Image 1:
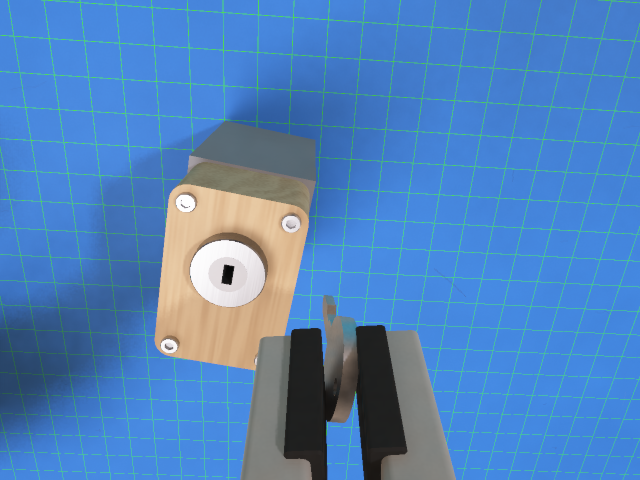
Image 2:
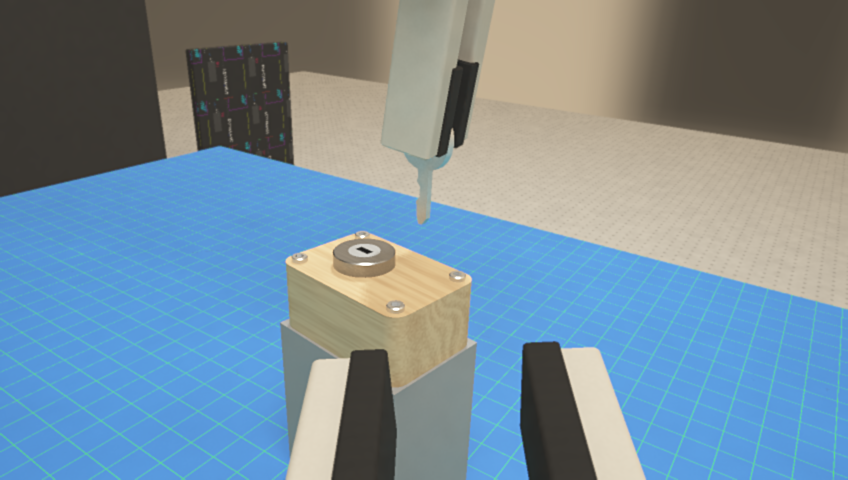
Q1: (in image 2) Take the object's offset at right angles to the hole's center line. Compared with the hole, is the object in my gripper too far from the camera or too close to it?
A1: It's too far from the camera.

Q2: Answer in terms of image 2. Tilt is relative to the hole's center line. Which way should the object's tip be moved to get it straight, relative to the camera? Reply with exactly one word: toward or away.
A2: away

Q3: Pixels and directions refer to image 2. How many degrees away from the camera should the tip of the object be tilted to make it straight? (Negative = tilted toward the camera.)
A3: 3°

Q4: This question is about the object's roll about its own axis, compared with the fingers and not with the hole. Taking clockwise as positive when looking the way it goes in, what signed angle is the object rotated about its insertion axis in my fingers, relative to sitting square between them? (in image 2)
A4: 13°

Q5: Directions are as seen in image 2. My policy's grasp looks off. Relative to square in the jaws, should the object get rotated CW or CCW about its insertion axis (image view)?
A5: CCW

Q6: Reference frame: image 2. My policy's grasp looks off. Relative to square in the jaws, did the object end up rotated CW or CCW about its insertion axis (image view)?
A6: CW

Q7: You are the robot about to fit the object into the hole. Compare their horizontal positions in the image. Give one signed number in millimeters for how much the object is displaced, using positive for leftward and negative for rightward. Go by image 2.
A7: -23 mm

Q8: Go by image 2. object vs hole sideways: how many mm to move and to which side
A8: 23 mm, left
